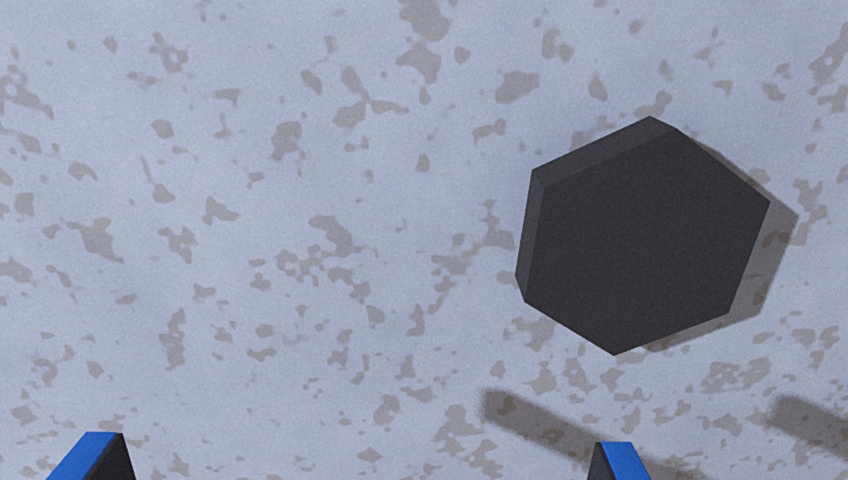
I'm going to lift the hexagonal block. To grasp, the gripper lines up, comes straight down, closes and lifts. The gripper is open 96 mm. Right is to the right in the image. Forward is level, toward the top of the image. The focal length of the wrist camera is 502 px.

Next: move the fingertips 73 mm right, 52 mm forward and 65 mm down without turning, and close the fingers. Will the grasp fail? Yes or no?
Yes

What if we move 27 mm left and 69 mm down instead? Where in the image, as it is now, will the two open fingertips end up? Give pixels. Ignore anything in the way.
(156, 289) and (445, 296)

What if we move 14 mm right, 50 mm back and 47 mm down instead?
(283, 452) and (568, 457)

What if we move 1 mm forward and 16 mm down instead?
(166, 398) and (569, 406)

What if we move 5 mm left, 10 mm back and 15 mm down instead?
(153, 436) and (544, 444)

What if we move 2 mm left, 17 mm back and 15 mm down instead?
(170, 456) and (552, 463)
